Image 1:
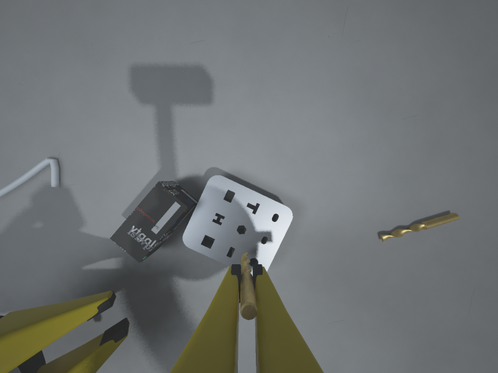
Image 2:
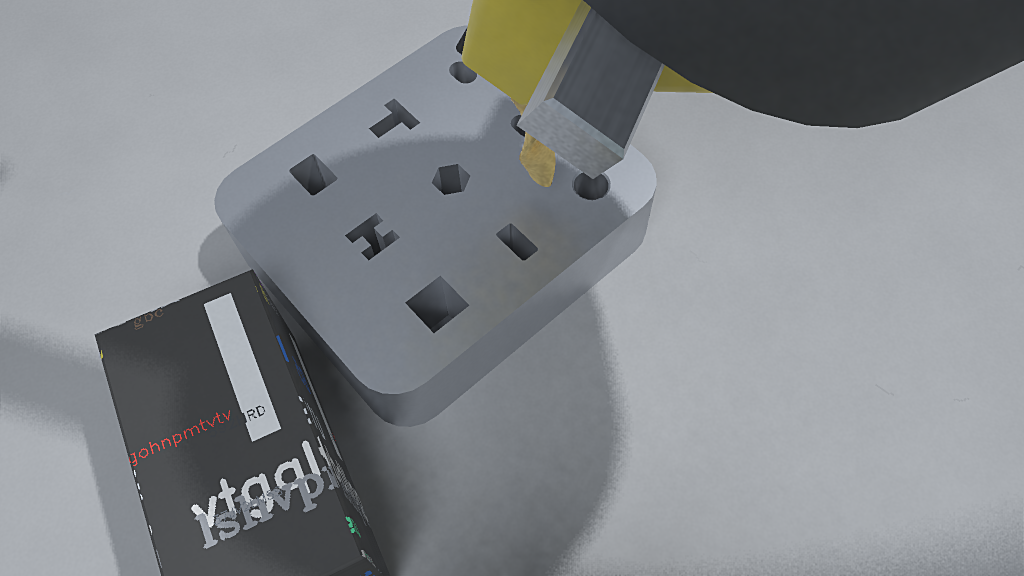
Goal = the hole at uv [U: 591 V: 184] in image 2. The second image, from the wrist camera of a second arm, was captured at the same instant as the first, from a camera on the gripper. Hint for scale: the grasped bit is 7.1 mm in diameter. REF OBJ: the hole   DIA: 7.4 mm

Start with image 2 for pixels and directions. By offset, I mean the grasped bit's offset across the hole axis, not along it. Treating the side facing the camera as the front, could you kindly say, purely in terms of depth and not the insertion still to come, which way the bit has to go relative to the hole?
Toward the back

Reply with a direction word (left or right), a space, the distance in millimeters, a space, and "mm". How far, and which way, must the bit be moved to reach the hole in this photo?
right 10.7 mm

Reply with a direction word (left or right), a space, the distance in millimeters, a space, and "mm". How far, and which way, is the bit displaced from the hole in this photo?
left 10.7 mm

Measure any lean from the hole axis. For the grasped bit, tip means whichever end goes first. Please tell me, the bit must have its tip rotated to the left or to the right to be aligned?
To the left.

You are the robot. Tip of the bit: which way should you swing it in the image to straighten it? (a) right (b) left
b

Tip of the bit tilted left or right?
Right

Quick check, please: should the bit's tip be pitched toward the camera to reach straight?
No
